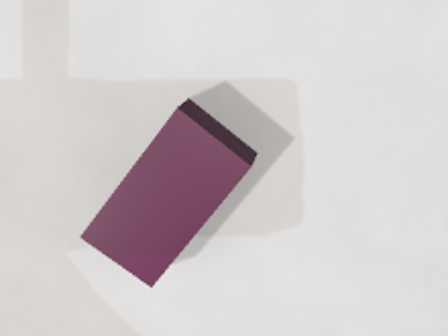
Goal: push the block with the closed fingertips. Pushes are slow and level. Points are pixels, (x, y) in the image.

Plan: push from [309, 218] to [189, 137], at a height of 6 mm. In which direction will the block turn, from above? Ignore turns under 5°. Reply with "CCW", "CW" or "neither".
CCW

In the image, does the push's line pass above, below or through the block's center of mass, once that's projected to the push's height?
Above it

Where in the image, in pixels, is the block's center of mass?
[169, 194]
